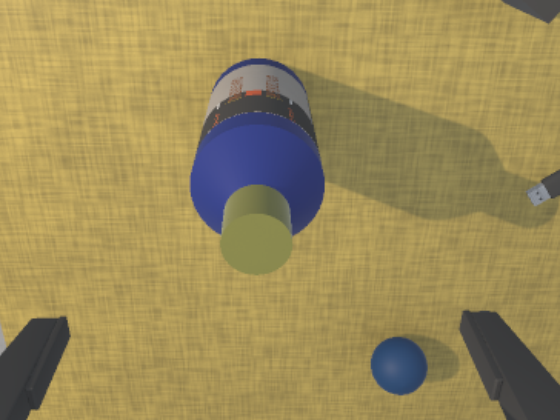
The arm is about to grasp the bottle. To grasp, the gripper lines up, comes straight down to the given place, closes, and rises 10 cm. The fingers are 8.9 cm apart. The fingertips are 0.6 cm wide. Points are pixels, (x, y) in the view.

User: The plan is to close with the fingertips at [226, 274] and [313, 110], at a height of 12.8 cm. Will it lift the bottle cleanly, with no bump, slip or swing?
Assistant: Yes
